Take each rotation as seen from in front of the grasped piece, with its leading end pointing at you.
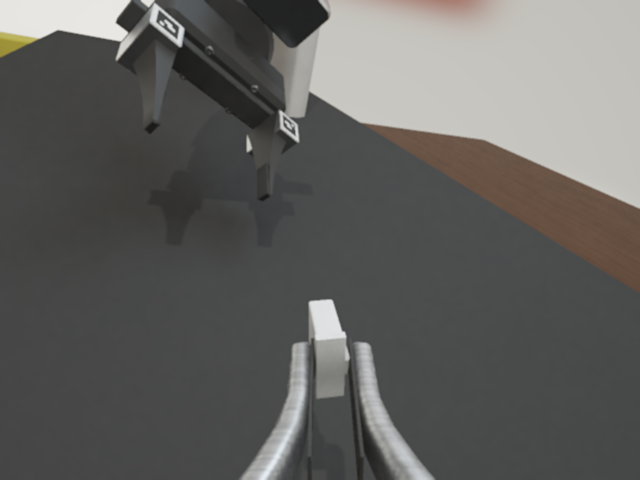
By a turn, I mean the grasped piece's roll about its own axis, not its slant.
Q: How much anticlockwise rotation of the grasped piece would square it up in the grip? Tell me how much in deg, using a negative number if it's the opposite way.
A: 0
